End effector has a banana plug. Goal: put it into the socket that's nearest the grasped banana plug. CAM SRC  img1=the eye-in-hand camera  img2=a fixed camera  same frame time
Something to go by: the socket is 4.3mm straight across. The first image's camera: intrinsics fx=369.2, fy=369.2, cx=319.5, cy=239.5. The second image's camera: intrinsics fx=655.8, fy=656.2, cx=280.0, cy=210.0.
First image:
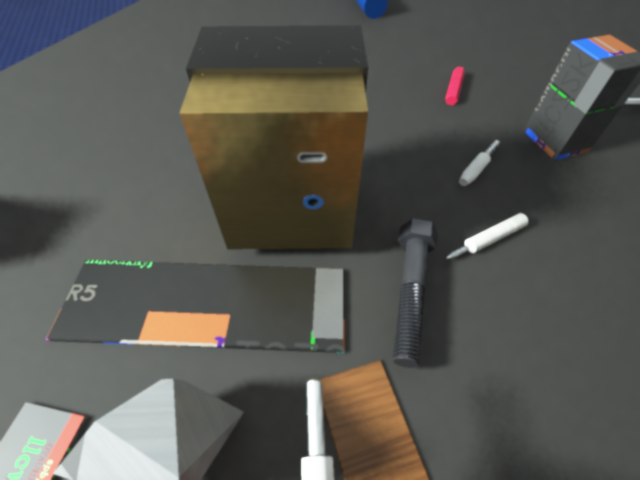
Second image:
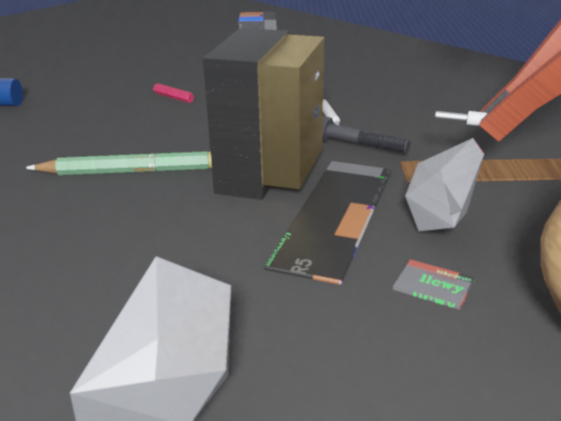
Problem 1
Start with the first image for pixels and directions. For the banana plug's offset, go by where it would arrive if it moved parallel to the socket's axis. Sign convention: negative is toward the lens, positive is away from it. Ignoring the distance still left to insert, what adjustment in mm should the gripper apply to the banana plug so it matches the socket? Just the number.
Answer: 5
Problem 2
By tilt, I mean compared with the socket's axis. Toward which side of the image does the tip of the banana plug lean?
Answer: Left
